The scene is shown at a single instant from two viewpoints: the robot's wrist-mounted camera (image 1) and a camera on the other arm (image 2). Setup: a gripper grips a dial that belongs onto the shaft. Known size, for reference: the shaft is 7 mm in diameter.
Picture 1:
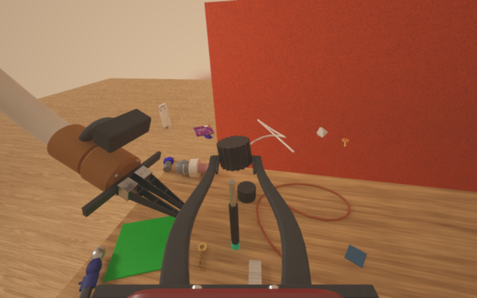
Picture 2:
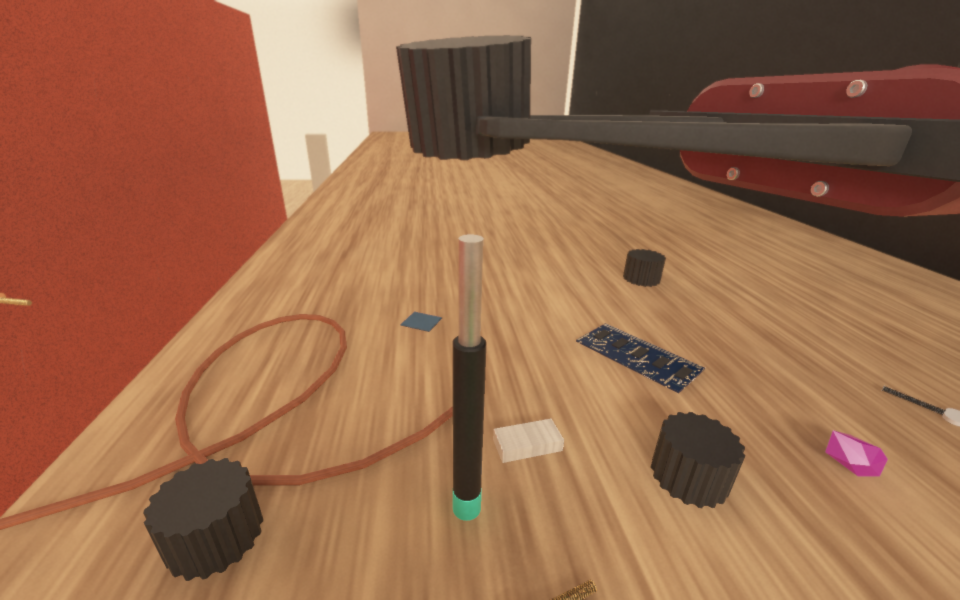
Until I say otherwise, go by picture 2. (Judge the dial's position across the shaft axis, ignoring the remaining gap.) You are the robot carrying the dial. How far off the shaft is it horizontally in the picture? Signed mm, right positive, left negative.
-0.6 mm
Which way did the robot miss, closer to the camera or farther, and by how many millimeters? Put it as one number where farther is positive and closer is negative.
+5.7 mm
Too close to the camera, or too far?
Too far.
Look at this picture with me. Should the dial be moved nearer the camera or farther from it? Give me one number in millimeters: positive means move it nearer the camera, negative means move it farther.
+5.7 mm
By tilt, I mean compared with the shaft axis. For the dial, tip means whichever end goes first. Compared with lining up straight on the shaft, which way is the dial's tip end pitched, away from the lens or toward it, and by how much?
Away from the lens, 8°
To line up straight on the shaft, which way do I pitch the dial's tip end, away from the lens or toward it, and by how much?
Toward the lens, 8°
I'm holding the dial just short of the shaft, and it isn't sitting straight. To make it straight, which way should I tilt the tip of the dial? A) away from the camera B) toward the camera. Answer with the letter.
B
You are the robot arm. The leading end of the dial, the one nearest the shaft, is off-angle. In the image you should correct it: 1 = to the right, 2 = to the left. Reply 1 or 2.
2
